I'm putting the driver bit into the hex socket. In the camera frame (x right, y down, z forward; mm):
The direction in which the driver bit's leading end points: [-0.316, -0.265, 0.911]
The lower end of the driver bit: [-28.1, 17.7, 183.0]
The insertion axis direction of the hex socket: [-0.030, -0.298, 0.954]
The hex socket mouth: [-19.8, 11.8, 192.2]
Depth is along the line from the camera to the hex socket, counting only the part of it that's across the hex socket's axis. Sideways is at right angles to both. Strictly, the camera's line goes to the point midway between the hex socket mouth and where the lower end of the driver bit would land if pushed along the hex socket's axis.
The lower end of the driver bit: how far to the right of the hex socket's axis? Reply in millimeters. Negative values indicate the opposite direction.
-8
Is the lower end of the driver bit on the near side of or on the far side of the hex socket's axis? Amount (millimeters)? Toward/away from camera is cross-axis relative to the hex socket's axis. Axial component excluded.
5 mm to the far side
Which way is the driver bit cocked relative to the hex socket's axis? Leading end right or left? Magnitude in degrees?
16° left
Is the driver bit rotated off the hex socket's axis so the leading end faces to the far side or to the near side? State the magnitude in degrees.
5° to the far side
